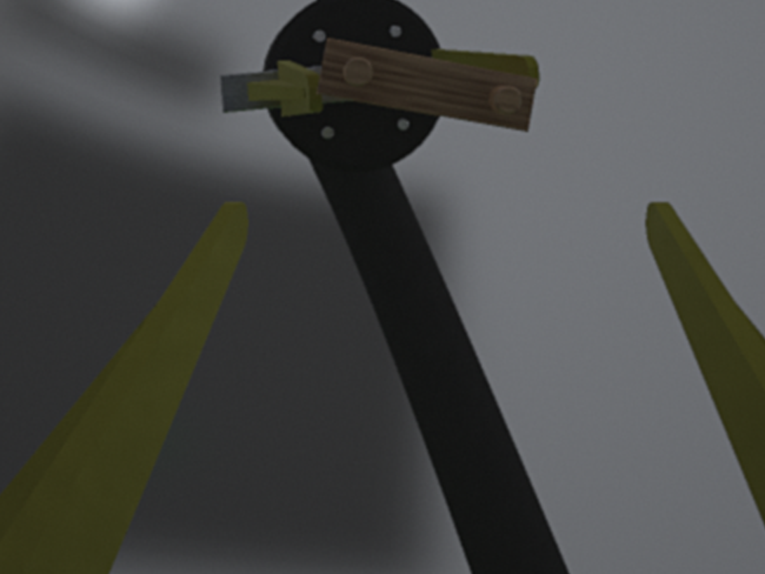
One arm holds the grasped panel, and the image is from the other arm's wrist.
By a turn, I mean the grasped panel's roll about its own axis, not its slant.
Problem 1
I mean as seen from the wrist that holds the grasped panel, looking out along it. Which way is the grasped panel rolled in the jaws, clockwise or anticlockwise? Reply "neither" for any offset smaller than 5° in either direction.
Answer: Anticlockwise
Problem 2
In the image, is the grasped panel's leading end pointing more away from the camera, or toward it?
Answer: Toward
